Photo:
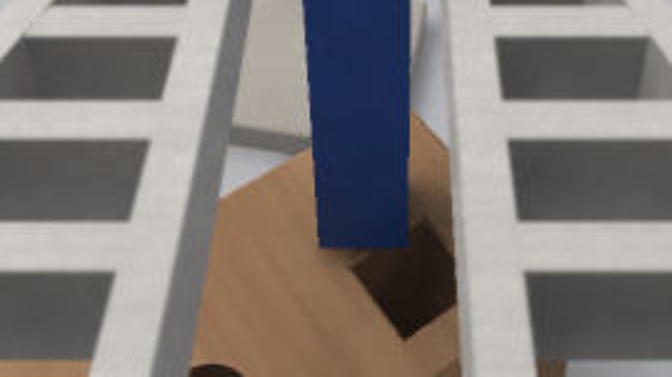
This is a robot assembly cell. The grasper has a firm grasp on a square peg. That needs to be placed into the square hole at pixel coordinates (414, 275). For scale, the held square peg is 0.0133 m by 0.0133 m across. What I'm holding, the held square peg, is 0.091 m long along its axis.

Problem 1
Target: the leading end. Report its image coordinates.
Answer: [364, 209]

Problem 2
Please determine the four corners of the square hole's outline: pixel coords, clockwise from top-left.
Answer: [350, 265], [423, 218], [479, 284], [404, 338]

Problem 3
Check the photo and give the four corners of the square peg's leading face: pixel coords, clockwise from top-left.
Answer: [323, 173], [406, 173], [407, 248], [318, 248]

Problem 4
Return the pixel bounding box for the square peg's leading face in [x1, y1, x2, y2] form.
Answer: [318, 173, 407, 248]

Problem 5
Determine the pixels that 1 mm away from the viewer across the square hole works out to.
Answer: 6.3

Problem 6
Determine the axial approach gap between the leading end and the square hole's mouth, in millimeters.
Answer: 1 mm

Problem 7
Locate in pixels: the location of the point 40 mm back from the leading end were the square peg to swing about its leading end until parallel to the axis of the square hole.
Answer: [359, 19]

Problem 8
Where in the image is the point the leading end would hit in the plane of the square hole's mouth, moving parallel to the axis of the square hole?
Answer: [364, 214]

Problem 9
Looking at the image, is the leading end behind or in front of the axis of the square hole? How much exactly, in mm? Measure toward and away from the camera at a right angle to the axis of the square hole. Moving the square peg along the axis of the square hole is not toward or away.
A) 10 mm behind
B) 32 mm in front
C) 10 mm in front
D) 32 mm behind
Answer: A

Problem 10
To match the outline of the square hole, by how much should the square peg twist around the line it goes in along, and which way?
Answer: Anticlockwise, 36°.

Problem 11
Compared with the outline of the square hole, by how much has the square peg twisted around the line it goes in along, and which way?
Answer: Clockwise, 36°.

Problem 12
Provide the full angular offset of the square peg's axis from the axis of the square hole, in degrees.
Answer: 0 deg
